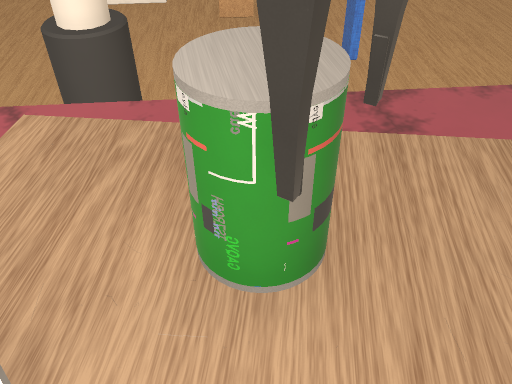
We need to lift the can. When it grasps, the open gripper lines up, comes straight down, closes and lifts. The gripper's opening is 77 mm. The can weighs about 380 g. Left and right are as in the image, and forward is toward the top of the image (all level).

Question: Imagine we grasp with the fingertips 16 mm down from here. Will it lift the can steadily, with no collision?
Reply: No
